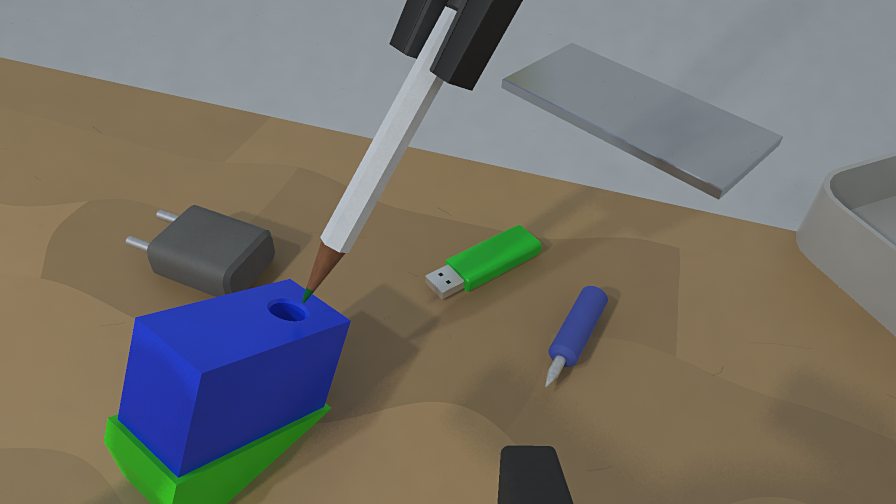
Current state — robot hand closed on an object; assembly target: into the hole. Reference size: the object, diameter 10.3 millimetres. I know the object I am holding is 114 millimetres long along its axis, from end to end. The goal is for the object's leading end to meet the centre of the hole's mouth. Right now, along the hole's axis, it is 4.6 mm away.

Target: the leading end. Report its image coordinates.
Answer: x=303, y=302

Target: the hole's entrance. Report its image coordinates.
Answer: x=288, y=309

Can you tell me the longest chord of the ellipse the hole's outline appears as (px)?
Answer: 37

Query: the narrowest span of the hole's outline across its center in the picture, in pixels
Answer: 18

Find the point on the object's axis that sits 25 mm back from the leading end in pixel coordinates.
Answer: x=338, y=237

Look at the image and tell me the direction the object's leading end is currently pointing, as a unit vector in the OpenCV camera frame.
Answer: [-0.50, 0.84, 0.21]

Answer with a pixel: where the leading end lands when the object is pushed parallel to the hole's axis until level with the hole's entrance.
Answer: x=300, y=314

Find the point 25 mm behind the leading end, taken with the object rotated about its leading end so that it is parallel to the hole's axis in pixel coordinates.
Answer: x=322, y=234

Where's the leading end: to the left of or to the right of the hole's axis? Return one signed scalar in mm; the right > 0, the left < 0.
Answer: 4.0

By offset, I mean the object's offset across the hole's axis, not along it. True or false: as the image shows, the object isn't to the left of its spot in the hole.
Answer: True

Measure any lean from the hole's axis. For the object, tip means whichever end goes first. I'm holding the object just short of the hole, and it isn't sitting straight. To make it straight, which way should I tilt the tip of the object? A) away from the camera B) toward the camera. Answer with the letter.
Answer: A

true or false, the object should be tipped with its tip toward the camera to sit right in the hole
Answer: false

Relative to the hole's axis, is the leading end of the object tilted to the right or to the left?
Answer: Left

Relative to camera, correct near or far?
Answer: Far
